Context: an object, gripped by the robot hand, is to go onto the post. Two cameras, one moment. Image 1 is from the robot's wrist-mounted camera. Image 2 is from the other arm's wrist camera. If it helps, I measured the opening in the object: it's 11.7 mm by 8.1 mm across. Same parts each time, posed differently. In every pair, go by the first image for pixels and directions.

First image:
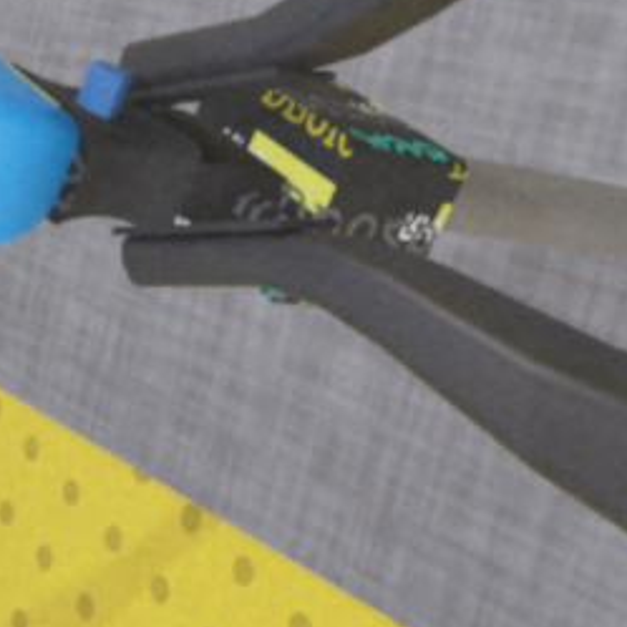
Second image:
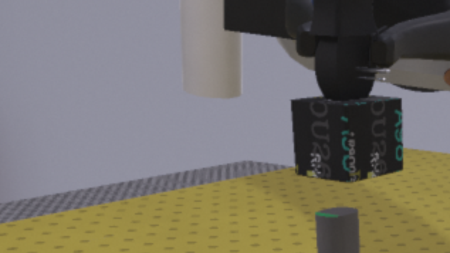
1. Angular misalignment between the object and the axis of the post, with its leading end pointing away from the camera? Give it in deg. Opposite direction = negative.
0

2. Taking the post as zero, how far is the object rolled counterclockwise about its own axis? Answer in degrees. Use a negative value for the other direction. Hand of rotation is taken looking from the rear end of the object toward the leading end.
-3

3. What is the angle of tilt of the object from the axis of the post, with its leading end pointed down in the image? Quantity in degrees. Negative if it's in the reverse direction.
0

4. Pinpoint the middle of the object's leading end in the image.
(367, 195)

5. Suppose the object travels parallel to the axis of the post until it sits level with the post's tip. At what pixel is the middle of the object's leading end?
(419, 203)

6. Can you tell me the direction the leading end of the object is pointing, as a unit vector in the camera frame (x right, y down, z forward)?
[0.78, 0.07, 0.63]

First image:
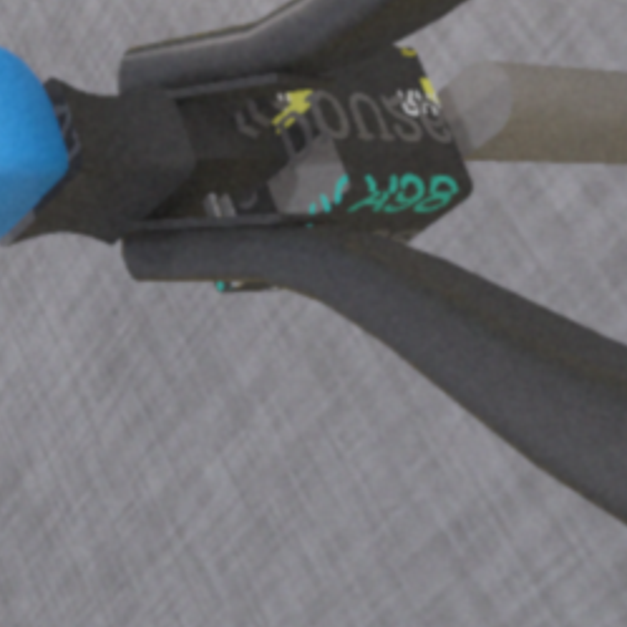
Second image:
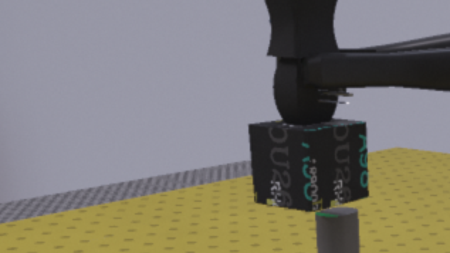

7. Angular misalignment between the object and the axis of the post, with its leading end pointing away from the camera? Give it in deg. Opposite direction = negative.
0

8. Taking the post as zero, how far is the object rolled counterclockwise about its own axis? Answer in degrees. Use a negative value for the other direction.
-1

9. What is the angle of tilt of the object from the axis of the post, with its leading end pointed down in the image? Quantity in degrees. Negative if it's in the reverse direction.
0

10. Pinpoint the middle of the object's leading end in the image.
(377, 170)

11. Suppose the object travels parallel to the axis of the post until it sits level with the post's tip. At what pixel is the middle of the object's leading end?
(407, 171)

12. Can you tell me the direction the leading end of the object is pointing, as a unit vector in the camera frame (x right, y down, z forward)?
[0.81, -0.03, 0.59]

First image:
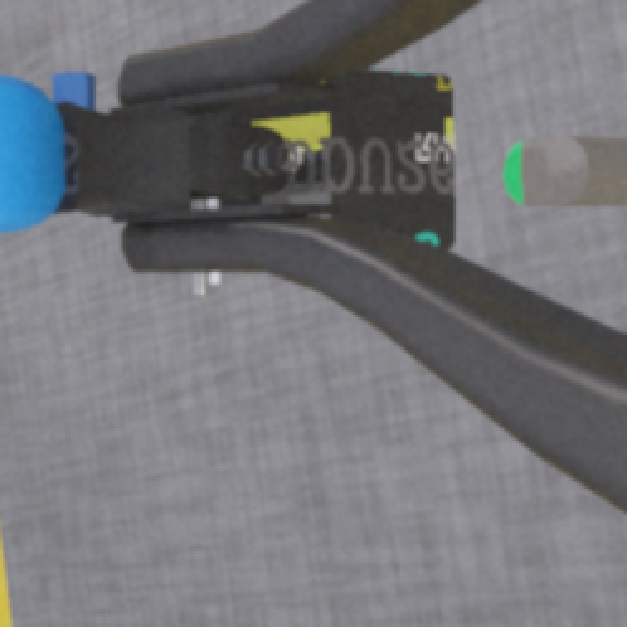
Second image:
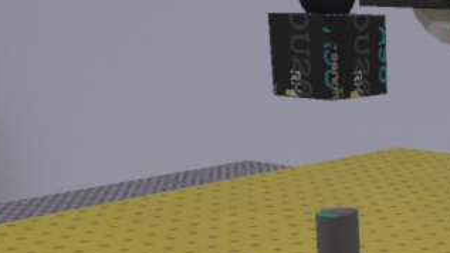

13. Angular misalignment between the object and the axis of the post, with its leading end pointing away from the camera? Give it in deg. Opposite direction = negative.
0

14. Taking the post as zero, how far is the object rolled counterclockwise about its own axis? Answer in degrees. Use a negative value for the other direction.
0

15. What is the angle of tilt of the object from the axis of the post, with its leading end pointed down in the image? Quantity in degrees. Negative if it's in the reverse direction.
0

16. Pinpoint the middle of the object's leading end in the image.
(377, 168)

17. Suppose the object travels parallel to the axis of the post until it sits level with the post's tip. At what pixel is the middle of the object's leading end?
(544, 171)

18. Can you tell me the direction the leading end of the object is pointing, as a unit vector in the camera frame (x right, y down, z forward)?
[0.81, -0.03, 0.59]

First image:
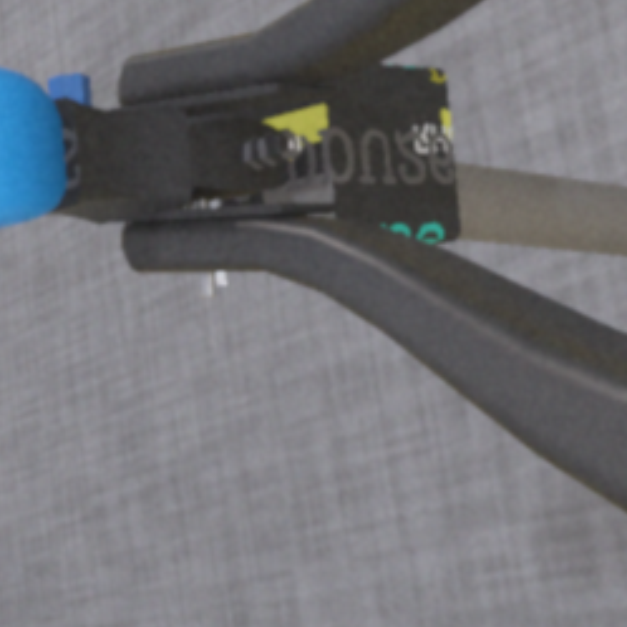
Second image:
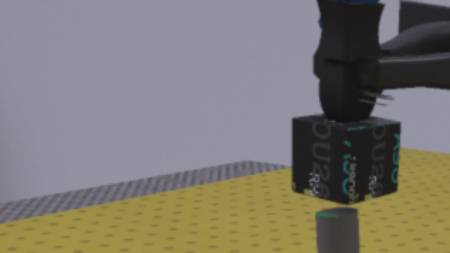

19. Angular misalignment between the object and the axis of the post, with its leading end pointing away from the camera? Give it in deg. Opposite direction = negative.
+1

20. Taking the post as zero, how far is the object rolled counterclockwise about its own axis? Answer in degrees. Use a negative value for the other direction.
+1

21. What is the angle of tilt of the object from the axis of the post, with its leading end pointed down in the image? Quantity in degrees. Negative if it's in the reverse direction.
-5

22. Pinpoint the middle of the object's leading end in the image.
(377, 169)

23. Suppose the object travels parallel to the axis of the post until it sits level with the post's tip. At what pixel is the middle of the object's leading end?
(403, 173)

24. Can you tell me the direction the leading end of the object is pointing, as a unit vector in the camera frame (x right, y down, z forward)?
[0.81, -0.03, 0.59]

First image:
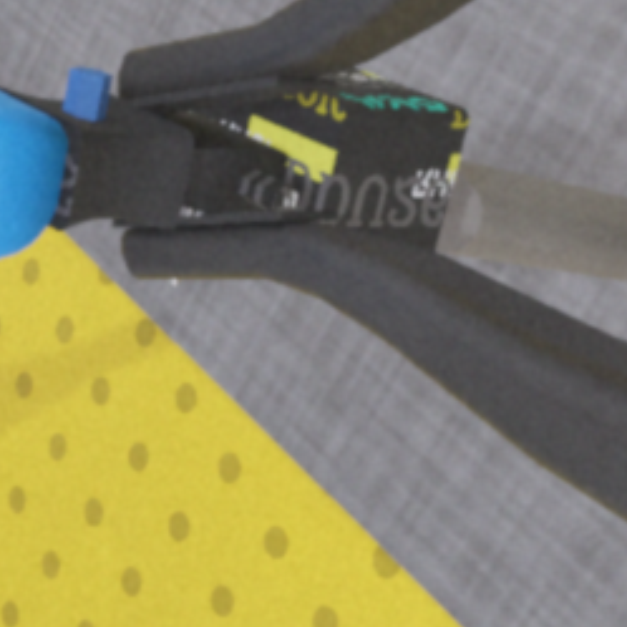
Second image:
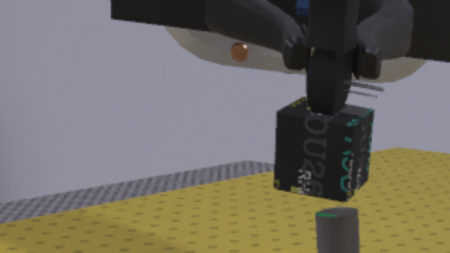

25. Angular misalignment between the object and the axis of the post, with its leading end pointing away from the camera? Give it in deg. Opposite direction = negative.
-5

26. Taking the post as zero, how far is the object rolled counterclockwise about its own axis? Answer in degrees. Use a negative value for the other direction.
+23

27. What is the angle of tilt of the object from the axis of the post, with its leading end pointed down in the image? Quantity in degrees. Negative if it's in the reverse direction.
-7

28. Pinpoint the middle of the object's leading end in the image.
(377, 164)

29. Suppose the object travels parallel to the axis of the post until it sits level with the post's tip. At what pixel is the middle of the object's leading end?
(418, 172)

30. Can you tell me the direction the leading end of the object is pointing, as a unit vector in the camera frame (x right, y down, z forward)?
[0.81, -0.03, 0.59]

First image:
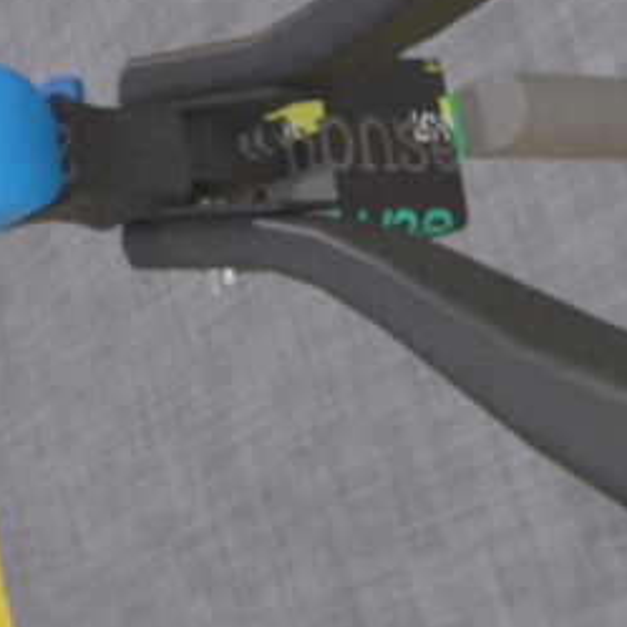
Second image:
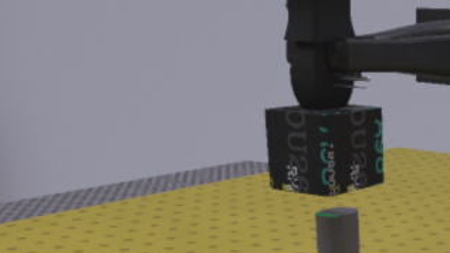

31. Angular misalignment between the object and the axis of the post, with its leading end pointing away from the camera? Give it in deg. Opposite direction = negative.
0

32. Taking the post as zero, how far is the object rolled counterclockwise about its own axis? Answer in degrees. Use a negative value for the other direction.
0

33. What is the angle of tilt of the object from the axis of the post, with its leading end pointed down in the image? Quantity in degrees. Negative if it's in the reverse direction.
0

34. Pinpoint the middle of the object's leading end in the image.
(381, 168)

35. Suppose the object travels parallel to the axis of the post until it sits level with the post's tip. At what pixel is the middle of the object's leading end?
(434, 169)

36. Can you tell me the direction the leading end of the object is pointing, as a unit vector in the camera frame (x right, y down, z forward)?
[0.82, -0.04, 0.56]
